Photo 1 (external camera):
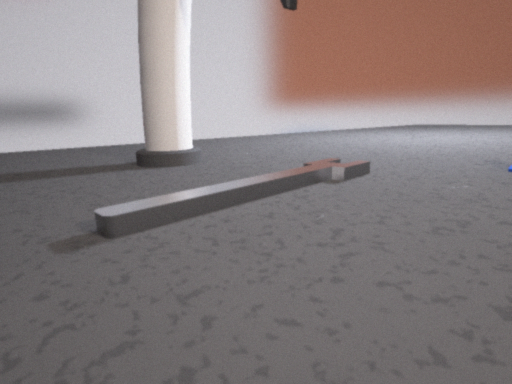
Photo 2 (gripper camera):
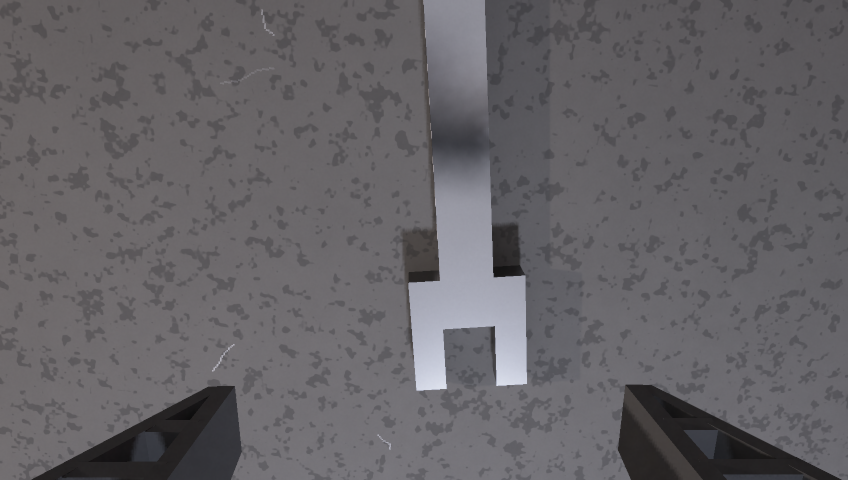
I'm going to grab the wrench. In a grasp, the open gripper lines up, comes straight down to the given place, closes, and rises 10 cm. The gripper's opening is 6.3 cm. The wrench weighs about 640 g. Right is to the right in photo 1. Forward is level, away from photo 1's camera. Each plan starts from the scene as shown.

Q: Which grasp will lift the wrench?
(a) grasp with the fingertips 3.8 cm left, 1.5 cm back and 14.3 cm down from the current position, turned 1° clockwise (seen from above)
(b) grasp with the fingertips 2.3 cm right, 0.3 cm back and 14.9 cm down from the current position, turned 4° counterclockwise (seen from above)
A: (a)

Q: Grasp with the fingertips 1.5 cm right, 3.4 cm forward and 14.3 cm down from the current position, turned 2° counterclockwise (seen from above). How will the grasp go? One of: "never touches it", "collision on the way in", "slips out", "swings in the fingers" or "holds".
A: swings in the fingers

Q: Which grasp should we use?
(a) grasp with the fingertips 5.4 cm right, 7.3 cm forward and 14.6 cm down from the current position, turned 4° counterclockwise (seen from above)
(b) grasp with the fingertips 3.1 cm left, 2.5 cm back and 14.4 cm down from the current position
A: (b)

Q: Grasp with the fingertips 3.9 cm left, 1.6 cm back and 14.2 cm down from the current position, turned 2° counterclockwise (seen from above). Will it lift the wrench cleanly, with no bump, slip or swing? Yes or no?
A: Yes

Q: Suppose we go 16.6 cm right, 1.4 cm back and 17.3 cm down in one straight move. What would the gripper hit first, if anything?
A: The table

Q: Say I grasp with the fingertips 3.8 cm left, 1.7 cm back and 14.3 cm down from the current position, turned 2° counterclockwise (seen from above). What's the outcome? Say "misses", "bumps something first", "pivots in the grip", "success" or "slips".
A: success

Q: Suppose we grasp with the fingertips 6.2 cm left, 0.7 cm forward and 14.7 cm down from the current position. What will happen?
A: A finger hits the wrench on the way in.

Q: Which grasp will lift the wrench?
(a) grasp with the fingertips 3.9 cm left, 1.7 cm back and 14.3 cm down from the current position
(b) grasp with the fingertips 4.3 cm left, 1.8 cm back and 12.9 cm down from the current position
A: (a)

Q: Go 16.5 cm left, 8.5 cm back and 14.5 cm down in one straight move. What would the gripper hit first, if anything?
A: The wrench

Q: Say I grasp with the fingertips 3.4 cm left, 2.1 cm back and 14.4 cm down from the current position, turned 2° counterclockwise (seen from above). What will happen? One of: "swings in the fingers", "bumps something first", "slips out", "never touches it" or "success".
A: success
